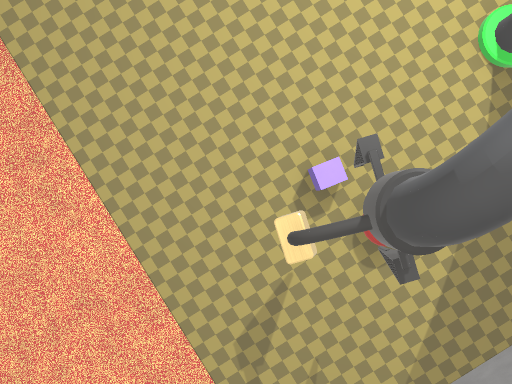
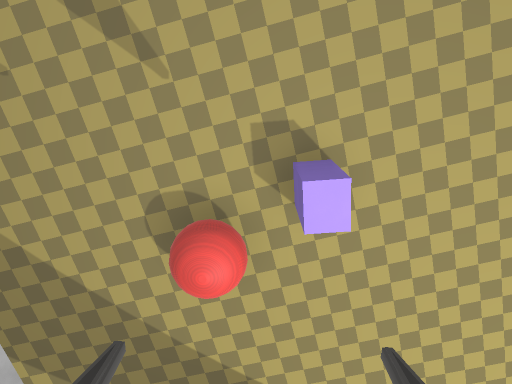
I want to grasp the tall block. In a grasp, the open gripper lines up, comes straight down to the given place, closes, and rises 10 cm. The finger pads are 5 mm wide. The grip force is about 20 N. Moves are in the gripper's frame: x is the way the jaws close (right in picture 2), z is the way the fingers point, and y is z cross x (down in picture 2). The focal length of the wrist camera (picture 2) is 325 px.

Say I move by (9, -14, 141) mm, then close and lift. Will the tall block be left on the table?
Yes.

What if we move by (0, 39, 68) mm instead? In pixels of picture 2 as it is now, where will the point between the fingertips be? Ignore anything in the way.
(253, 316)
